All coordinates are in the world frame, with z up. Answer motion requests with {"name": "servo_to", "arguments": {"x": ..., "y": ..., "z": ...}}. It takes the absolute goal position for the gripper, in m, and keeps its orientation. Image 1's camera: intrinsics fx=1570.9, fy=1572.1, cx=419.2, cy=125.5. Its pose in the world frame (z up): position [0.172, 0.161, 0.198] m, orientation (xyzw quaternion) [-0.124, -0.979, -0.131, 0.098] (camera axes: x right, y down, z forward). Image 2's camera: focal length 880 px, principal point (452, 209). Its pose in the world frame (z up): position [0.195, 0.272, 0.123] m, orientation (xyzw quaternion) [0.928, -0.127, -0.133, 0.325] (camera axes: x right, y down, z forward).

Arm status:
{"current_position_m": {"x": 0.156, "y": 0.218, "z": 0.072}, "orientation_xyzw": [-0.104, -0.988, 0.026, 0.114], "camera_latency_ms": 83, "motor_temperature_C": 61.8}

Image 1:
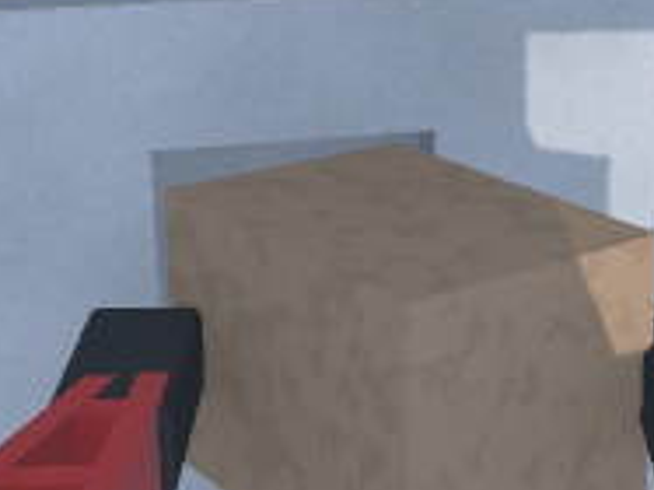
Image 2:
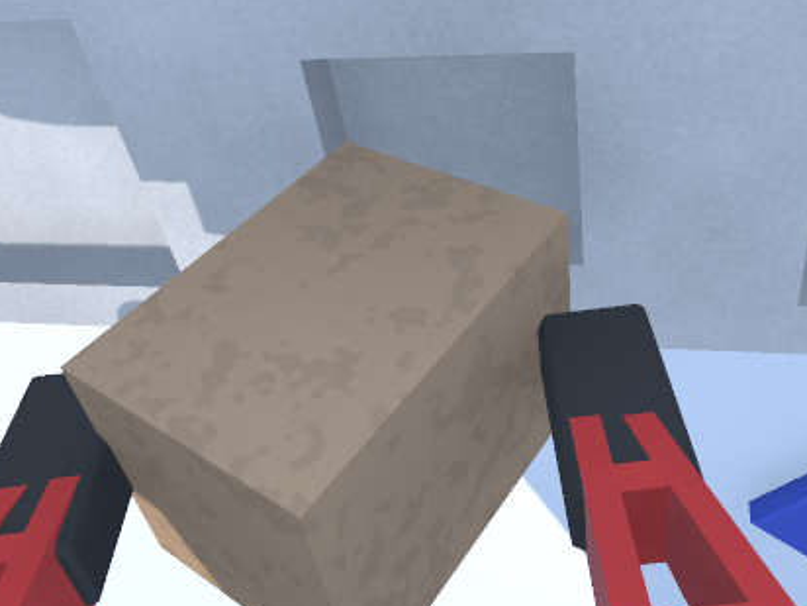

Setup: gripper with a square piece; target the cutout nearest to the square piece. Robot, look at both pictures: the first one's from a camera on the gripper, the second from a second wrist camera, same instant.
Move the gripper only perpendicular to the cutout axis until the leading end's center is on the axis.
{"name": "servo_to", "arguments": {"x": 0.154, "y": 0.222, "z": 0.072}}
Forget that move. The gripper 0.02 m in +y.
{"name": "servo_to", "arguments": {"x": 0.156, "y": 0.238, "z": 0.072}}
